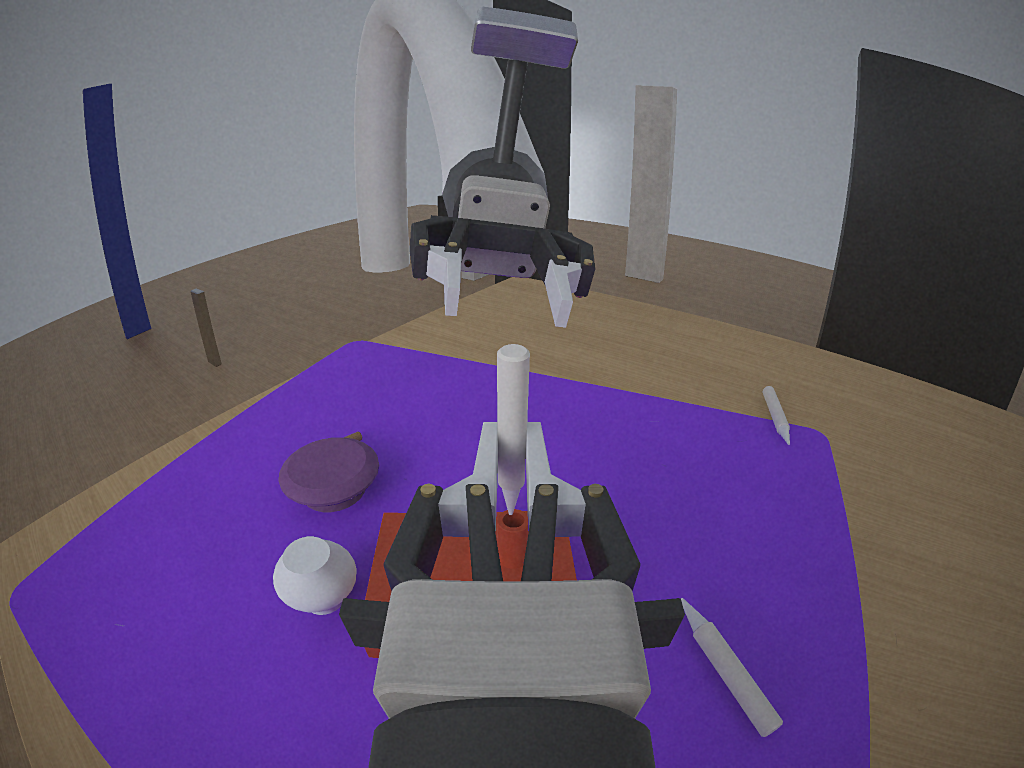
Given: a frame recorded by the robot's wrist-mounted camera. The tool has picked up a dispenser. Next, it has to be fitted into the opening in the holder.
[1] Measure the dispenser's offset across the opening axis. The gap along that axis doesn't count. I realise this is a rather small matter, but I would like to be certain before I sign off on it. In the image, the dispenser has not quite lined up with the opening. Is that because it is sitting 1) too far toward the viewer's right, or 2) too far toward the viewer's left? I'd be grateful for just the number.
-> 2
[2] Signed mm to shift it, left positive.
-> -1.2 mm
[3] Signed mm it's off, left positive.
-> 1.2 mm
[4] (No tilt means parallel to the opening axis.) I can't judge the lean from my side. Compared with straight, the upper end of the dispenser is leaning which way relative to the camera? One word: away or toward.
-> toward
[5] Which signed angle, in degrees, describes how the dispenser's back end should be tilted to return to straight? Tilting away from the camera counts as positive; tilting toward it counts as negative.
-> +5°
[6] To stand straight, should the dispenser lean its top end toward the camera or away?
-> away
